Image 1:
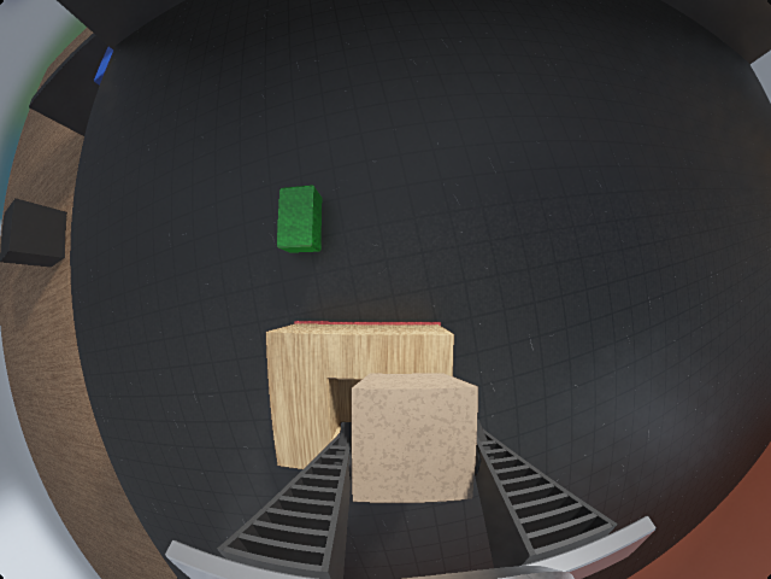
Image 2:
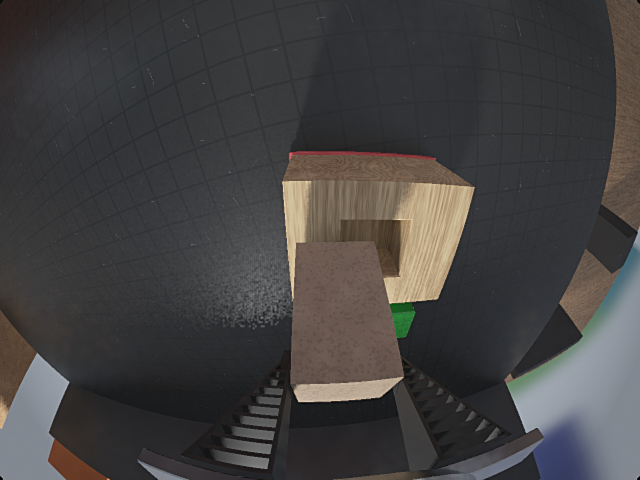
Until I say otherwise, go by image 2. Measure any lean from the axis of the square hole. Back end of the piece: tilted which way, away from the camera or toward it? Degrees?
Away from the camera, 10°
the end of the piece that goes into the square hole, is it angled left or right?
right
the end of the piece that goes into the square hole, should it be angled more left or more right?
left
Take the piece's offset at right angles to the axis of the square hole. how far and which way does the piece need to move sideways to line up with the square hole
25.3 mm right
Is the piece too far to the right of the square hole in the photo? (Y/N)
N
